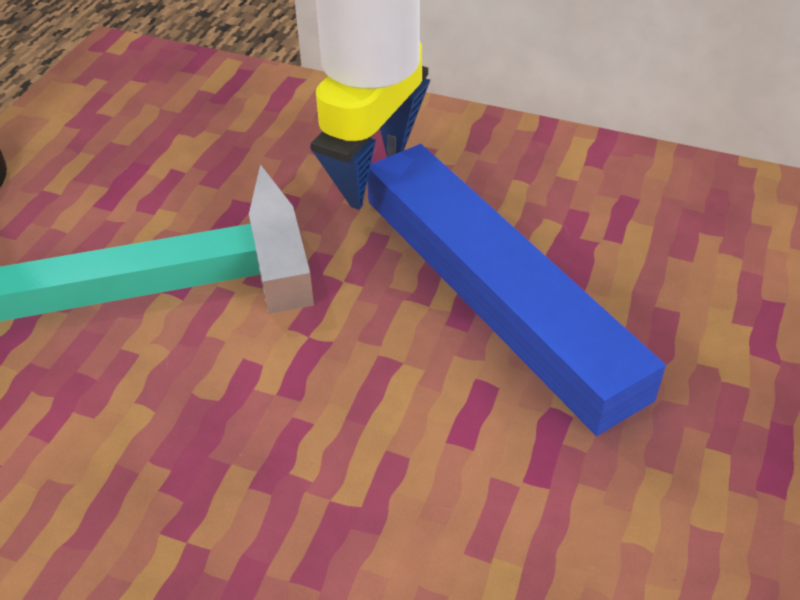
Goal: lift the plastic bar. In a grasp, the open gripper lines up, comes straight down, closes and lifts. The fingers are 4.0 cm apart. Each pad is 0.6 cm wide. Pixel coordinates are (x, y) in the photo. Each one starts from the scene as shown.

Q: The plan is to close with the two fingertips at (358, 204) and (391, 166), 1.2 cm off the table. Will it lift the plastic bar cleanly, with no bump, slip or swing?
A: No

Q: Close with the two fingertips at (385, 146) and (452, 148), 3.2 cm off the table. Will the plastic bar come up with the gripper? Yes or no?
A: No

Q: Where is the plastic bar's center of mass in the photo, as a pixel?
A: (498, 273)
